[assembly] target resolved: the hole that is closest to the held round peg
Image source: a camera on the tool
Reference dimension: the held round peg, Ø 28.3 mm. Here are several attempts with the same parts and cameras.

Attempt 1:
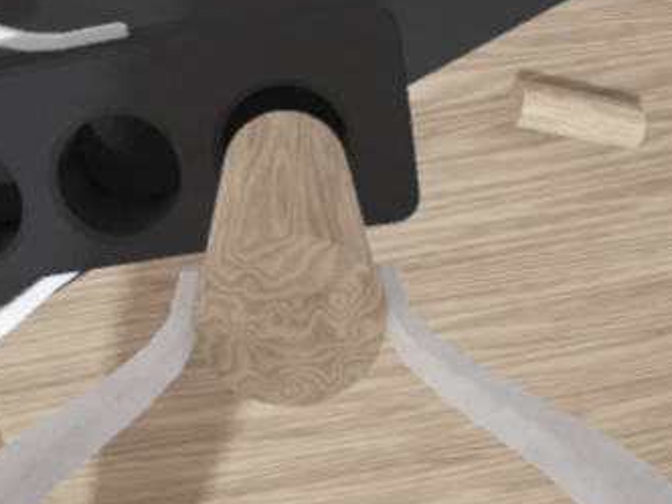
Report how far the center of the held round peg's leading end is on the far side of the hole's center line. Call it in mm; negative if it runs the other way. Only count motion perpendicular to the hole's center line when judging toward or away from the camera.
0.0
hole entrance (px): [284, 150]

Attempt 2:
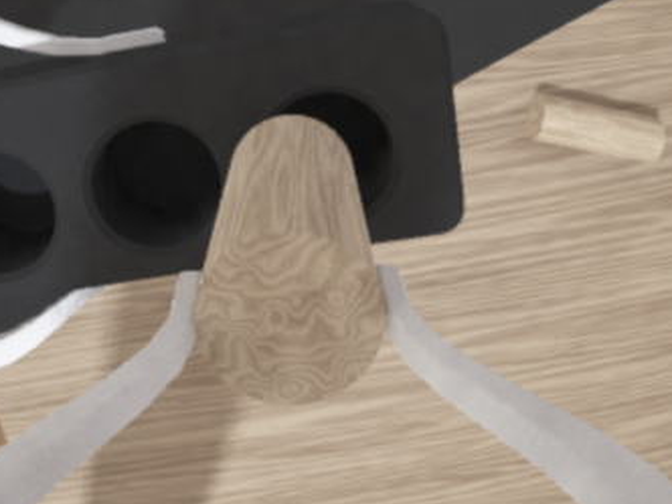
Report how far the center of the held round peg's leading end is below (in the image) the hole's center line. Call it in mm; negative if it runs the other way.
0.6
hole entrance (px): [328, 159]

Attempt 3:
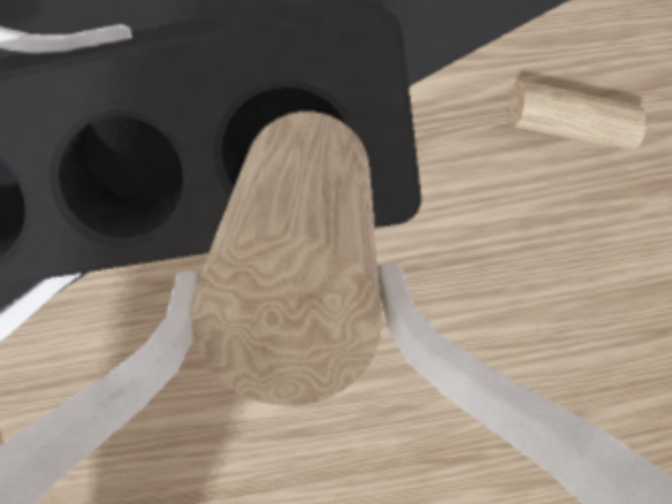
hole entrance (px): [286, 152]
